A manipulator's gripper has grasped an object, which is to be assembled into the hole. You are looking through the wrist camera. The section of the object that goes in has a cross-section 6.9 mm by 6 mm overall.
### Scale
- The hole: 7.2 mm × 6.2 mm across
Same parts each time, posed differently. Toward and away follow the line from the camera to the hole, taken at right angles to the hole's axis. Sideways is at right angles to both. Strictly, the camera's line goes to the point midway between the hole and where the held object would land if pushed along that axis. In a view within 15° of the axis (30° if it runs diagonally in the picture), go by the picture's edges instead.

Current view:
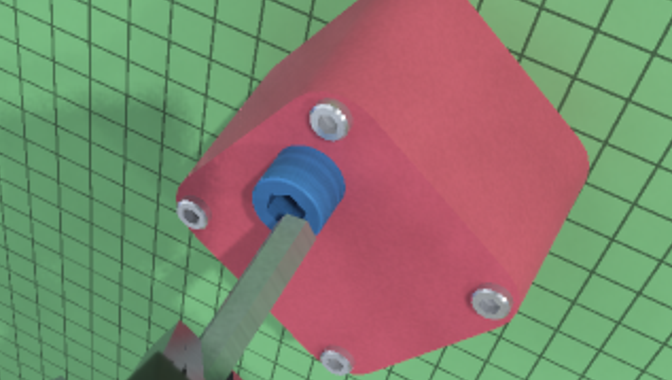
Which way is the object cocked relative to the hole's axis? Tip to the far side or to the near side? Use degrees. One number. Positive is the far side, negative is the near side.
0
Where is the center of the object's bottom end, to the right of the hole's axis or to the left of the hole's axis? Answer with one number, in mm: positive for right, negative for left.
+3.0
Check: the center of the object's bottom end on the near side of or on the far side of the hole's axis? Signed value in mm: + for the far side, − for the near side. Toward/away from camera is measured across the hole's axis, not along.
-1.1
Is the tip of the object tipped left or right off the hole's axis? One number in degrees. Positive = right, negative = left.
-1
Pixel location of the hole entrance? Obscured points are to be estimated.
(285, 211)

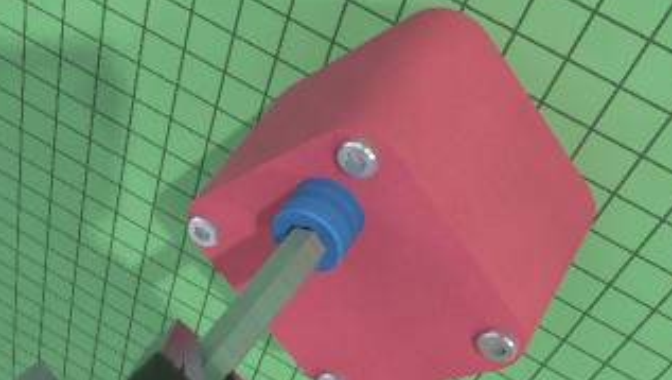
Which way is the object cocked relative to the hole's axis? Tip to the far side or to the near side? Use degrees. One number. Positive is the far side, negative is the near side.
+1
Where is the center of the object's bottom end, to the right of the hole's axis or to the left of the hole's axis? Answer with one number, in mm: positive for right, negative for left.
+0.5
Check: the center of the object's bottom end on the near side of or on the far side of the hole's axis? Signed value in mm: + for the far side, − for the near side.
-1.4
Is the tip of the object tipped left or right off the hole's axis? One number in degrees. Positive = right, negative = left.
+3
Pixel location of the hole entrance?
(304, 242)

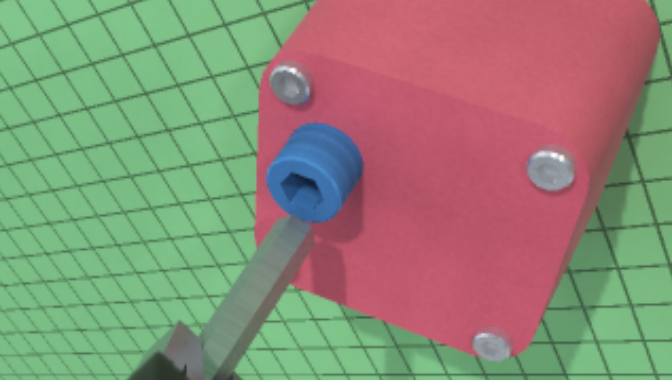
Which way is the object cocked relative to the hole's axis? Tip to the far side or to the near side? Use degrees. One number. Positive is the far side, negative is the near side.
0
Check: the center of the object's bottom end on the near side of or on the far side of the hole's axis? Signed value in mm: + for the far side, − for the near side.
+6.0
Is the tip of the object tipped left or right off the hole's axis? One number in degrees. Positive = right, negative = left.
0
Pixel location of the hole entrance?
(302, 192)

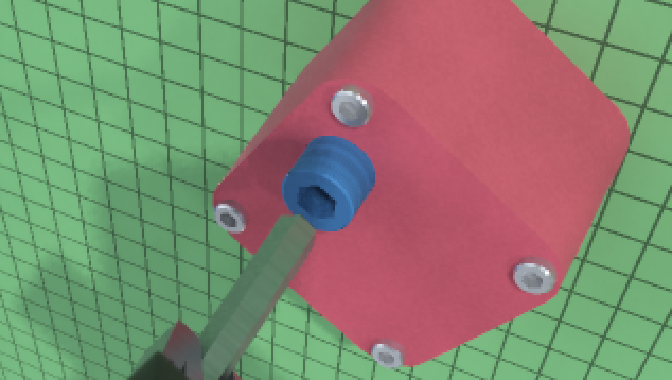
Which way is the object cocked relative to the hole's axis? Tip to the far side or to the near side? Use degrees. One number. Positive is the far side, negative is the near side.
0
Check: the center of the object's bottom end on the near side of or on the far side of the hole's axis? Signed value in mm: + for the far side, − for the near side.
+0.1
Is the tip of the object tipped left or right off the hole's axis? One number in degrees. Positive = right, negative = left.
0
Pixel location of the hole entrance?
(316, 202)

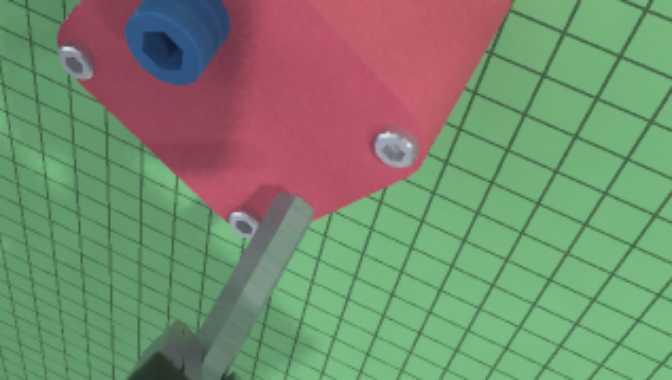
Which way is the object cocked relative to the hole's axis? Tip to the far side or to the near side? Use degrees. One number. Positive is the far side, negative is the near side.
-5
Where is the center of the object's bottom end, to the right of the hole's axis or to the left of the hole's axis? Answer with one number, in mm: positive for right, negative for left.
+27.8
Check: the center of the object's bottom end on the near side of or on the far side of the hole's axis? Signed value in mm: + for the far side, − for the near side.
+8.9
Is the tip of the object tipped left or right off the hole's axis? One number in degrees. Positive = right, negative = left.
-3
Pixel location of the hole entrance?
(162, 51)

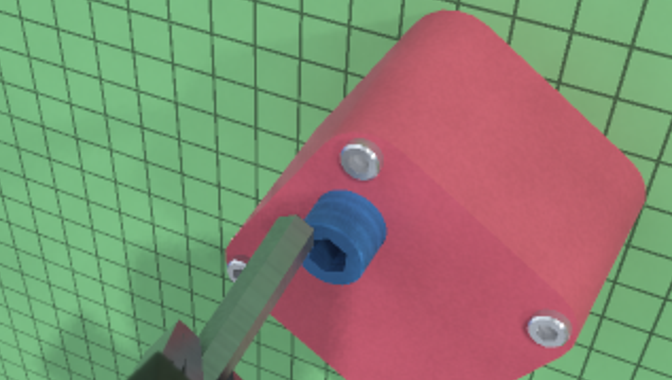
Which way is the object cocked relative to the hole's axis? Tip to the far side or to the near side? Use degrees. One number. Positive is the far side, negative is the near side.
-1
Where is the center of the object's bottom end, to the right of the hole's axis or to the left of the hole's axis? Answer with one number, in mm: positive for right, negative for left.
-6.0
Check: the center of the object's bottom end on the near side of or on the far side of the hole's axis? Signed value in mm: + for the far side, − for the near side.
-1.2
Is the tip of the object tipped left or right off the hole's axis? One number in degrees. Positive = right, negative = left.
-2
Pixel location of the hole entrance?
(326, 255)

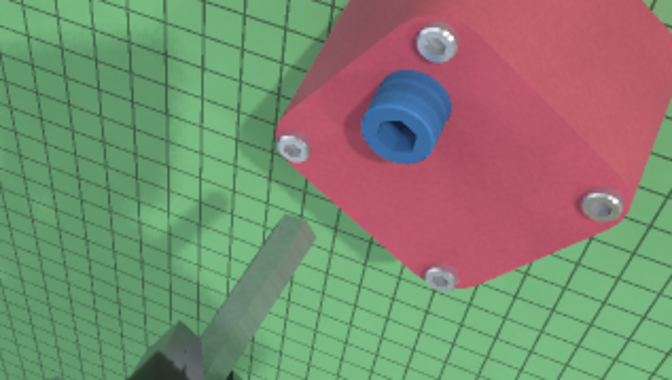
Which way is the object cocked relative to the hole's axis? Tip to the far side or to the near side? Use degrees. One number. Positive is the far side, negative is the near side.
+4
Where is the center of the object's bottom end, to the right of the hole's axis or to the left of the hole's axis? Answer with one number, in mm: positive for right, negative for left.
-6.9
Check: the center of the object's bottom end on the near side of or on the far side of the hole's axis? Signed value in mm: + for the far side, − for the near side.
+2.1
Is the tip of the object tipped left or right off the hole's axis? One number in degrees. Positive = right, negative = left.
+4
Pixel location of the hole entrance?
(396, 136)

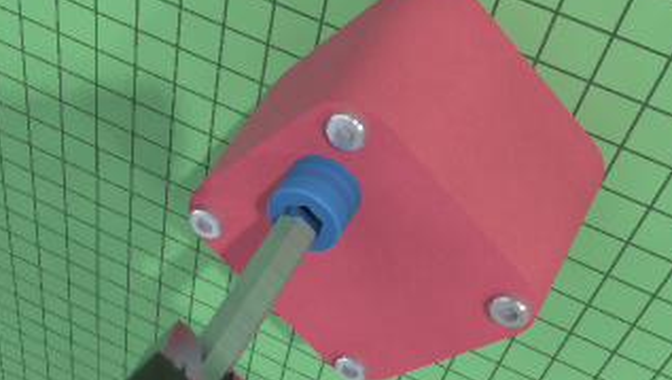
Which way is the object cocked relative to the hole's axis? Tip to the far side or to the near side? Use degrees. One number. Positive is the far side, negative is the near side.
0
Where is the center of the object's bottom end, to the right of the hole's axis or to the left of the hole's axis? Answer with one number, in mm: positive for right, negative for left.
0.0
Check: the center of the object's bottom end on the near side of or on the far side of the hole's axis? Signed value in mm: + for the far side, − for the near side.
0.0
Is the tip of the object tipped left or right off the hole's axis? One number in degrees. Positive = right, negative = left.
0
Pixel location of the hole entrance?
(302, 222)
